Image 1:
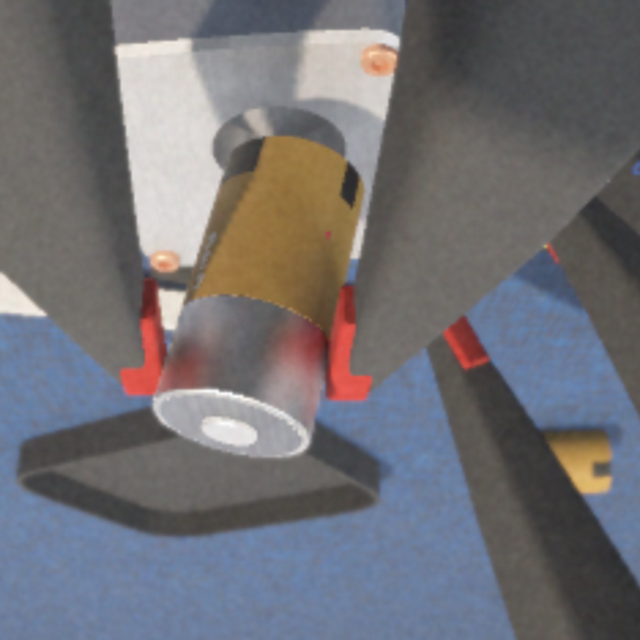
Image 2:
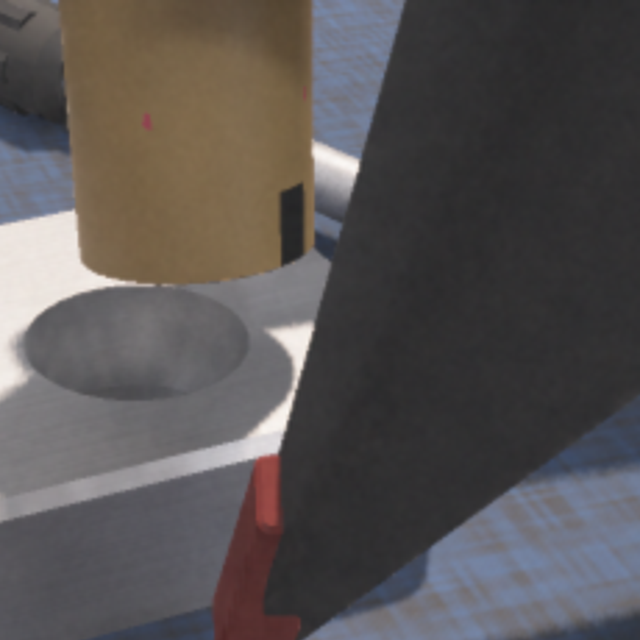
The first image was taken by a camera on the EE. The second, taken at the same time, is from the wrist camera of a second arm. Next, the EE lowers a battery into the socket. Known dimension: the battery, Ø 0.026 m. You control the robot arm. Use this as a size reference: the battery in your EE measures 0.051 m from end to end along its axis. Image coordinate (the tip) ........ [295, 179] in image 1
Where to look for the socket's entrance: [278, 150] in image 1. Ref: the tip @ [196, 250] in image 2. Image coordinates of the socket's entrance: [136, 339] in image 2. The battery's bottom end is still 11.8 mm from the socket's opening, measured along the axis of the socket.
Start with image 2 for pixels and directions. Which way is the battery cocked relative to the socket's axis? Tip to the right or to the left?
right
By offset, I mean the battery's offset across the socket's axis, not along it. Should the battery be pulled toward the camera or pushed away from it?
pushed
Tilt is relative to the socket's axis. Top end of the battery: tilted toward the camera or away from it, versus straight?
Away
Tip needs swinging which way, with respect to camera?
Away from the camera.
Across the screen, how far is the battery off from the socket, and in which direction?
7 mm to the right
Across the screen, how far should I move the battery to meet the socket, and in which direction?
7 mm to the left
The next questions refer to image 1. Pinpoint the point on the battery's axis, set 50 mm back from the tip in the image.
[230, 427]
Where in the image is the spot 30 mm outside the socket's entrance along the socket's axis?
[277, 280]
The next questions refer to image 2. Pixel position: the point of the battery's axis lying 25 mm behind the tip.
[185, 11]
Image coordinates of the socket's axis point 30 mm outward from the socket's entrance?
[136, 86]
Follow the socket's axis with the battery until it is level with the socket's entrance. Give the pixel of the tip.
[193, 343]
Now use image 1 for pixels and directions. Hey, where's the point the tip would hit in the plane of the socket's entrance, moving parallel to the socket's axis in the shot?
[295, 131]
